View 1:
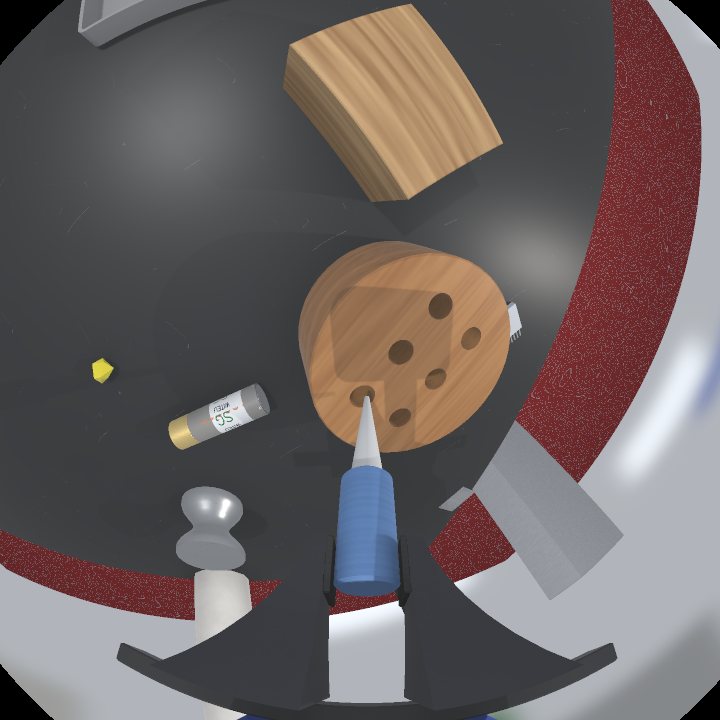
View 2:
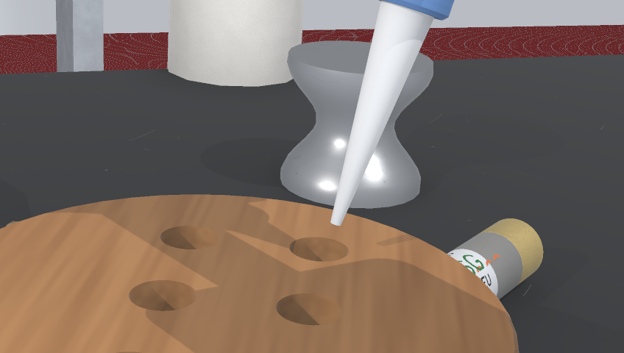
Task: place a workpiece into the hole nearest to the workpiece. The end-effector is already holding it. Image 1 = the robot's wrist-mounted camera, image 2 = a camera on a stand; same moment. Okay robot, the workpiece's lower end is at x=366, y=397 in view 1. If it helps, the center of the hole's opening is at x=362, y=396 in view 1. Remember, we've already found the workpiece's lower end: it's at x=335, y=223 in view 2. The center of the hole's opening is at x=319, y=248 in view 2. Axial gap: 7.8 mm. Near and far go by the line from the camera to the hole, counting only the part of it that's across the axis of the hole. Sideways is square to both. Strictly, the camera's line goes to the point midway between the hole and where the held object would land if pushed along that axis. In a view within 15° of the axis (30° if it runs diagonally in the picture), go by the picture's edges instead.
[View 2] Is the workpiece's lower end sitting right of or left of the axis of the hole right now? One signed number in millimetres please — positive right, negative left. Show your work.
Tip at x=335, y=223, hole at x=319, y=248
Gap along the axis ≈ 7.8 mm
Pushed straight in, it lands at x=332, y=256
Its miss has a component of 14.3 px right
Scale that way ≈ 4.48 px/mm
Offset = 14.3 / 4.48 = 3.2 mm
Final answer: +3.2
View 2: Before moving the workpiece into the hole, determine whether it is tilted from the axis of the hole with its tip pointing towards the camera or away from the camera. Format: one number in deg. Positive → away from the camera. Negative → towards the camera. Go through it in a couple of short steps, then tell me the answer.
If it were straight, the workpiece would be seen about 68° from end-on
It's seen about 79° from end-on
Its rear end leans 79 - 68 = 11° away from the camera, so its tip points towards the camera
Final answer: -11
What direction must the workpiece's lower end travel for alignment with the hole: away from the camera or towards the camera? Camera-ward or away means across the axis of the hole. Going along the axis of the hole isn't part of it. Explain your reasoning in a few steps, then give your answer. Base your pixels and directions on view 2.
View 2: tip at x=335, y=223, hole at x=319, y=248
View 1: tip at x=366, y=397, hole at x=362, y=396
Let g be the gap along the axis, d the offset away from view 2's camera, and s the offset to the right in view 2
s ≈ 3.2 mm
In view 2 it looks 5.7 mm out along the axis: 0.91 g + 0.41 d = 5.7
In view 1 it looks 1.5 mm across the axis (right is positive): -0.88 d - 0.47 s = 1.5
Solving: g = 7.8 mm, d = -3.4 mm
Final answer: away
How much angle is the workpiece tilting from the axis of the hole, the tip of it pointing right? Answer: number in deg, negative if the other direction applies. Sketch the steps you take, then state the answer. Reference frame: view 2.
Tip at x=335, y=223
30 mm back along its center line: x=379, y=93
If it were straight, that would be at x=346, y=91
The difference has a component of 33.5 px right
At about 4.74 px/mm, that's 33.5 / 4.74 = 7.1 mm
Its rear end leans asin(7.1 / 30) = 14° that way, so its tip points left
Final answer: -14
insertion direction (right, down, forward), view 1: [-0.30, -0.47, 0.83]
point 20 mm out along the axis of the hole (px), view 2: x=325, y=165
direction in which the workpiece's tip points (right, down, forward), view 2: [-0.31, 0.94, 0.15]
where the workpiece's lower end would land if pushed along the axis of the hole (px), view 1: x=362, y=389
